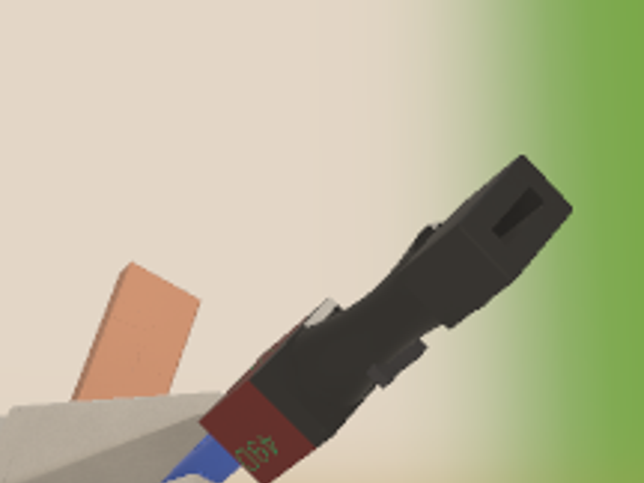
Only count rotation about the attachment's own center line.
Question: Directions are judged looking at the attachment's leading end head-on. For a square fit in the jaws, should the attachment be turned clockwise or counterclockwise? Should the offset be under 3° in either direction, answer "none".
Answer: counterclockwise

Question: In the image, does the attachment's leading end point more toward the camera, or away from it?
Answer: toward
